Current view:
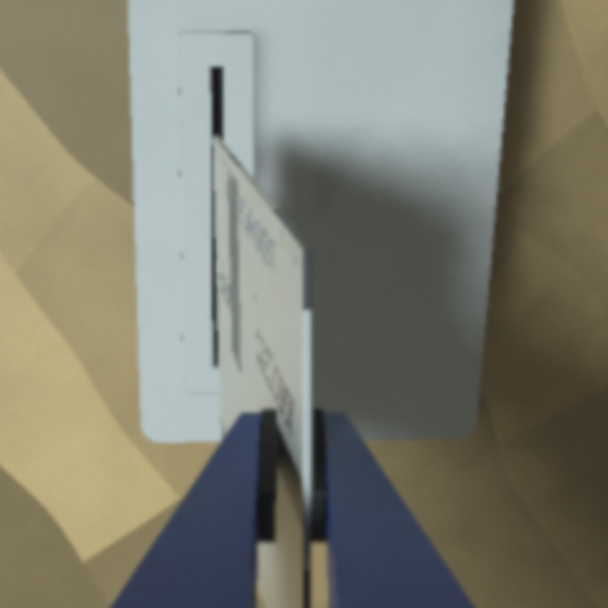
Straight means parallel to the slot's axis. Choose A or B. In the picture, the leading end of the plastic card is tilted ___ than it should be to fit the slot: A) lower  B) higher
A

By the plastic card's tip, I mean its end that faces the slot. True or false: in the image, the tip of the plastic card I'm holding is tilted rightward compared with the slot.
False

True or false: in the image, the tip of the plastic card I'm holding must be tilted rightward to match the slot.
True

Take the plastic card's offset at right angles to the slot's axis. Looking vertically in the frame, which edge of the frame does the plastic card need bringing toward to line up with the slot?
The top edge
